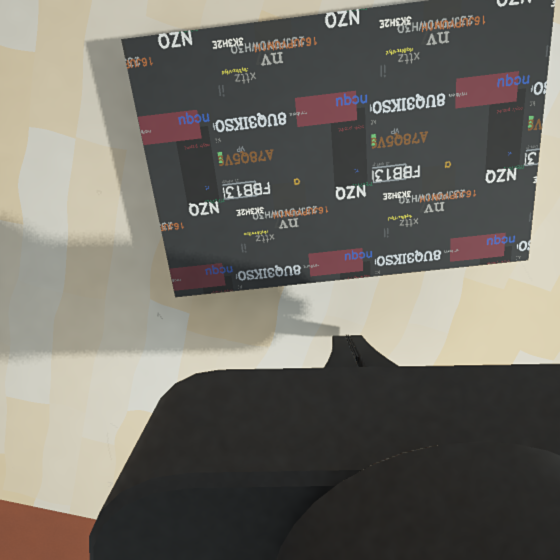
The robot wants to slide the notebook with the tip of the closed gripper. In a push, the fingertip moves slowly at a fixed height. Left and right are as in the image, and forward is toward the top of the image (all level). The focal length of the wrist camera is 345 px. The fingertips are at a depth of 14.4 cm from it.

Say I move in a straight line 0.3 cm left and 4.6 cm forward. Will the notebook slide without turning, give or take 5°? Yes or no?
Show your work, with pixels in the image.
The push goes from [346, 339] to [344, 230].
In the image, it goes mostly up.
The center of mass is at [340, 160].
The push's line passes through the center of mass.
Pushing up, through the center of mass, slides it with almost no turn.
Answer: Yes
